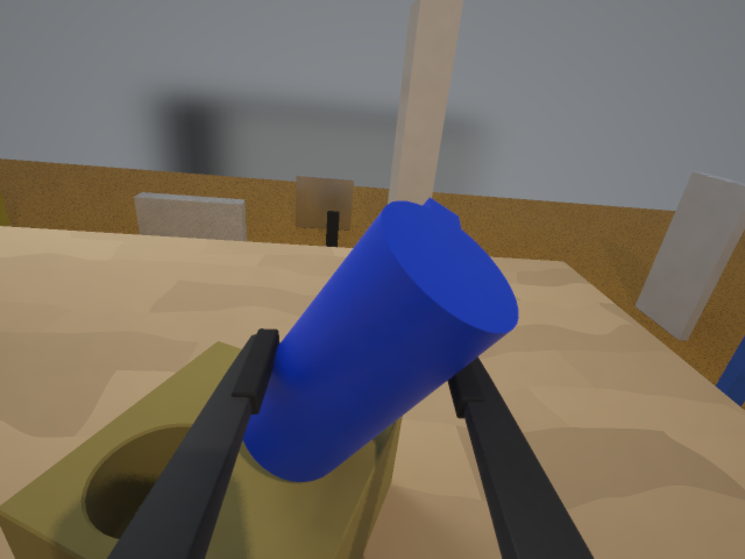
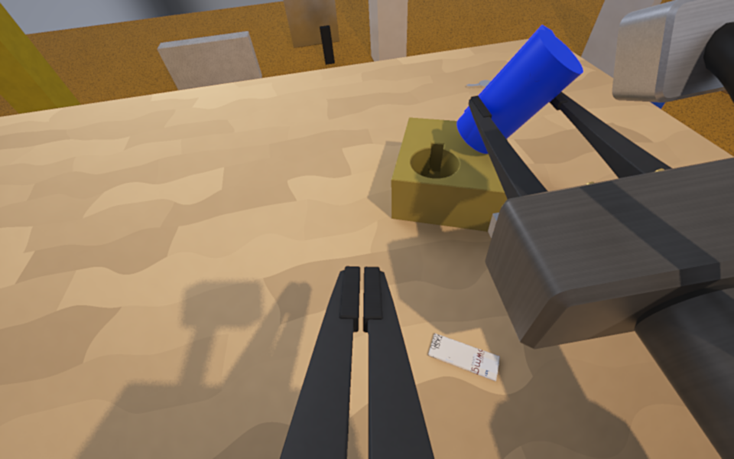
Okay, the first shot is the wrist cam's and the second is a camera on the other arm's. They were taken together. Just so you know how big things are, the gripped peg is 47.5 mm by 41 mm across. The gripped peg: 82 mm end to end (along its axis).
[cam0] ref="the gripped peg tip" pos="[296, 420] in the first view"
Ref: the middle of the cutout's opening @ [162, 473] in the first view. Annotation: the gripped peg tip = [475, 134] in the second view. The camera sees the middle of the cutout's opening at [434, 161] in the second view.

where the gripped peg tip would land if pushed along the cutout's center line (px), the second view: [473, 145]
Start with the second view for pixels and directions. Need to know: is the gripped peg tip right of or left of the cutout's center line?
right
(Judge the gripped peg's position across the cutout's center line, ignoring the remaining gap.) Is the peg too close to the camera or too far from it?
Too far
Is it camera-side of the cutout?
No.
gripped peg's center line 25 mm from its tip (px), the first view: [332, 383]
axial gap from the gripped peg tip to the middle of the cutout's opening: 11 mm
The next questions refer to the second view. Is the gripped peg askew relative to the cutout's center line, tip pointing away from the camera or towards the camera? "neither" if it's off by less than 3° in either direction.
neither
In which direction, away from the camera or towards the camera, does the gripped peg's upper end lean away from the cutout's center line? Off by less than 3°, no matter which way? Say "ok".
ok
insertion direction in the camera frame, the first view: [-0.09, 0.89, 0.44]
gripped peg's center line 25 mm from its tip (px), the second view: [497, 113]
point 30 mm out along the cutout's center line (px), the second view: [438, 131]
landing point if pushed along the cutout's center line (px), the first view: [295, 442]
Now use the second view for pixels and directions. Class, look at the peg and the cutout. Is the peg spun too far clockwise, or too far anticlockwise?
anticlockwise
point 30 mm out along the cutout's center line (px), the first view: [149, 400]
